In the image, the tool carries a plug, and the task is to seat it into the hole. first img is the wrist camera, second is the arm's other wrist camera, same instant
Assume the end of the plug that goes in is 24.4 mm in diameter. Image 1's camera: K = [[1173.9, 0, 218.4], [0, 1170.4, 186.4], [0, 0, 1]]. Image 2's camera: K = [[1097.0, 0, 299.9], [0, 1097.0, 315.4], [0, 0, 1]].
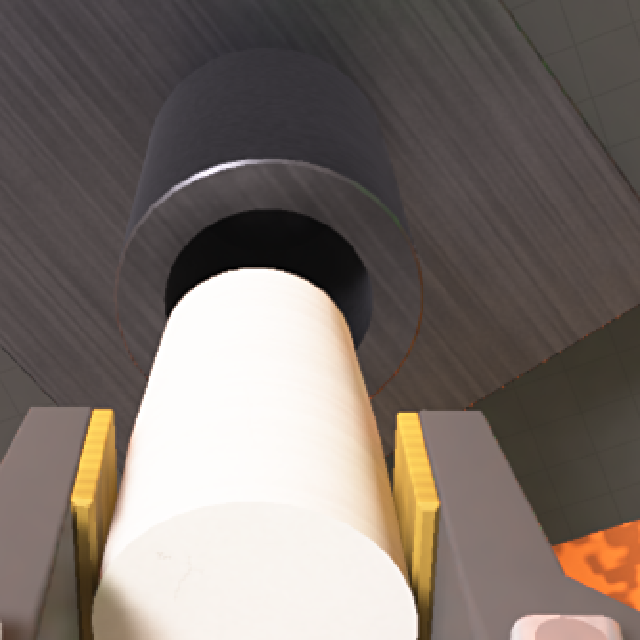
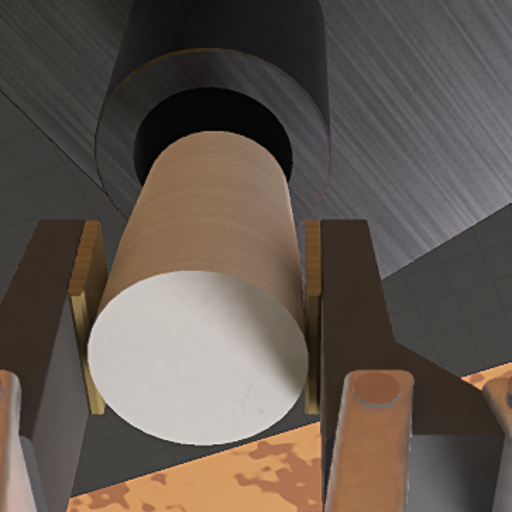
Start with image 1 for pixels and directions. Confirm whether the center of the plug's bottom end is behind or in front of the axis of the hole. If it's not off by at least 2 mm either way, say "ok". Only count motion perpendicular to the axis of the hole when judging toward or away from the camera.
ok
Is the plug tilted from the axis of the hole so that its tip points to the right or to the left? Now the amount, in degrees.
0 degrees
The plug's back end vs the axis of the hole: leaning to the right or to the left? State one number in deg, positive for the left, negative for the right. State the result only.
0
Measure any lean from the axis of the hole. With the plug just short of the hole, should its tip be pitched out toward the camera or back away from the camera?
Back away from the camera
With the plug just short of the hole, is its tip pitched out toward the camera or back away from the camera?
Out toward the camera
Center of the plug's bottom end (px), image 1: (256, 351)
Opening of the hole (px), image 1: (268, 304)
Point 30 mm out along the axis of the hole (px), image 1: (269, 453)
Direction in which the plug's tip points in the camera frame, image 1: [0.04, -0.42, 0.90]
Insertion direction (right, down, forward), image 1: [0.03, -0.38, 0.92]
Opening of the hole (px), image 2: (213, 160)
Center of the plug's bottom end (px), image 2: (217, 195)
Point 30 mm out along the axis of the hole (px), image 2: (199, 273)
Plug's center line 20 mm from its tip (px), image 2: (209, 269)
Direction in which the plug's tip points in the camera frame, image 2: [-0.01, -0.58, 0.82]
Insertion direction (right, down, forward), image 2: [0.00, -0.62, 0.79]
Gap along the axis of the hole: 10.7 mm
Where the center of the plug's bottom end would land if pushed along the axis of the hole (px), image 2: (221, 158)
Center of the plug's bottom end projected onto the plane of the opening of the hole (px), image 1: (257, 305)
